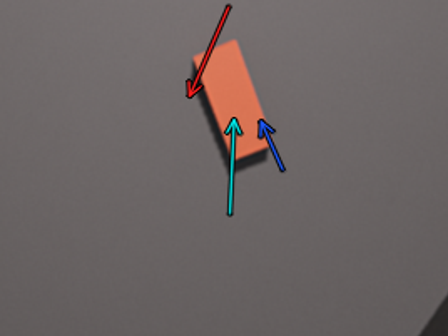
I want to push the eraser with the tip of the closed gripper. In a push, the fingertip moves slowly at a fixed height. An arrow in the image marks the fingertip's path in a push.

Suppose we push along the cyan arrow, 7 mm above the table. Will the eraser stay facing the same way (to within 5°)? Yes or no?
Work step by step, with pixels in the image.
The push goes from [229, 213] to [234, 119].
In the image, it goes mostly up.
The center of mass is at [233, 100].
The push's line passes through the center of mass.
Pushing up, through the center of mass, slides it with almost no turn.
Answer: Yes
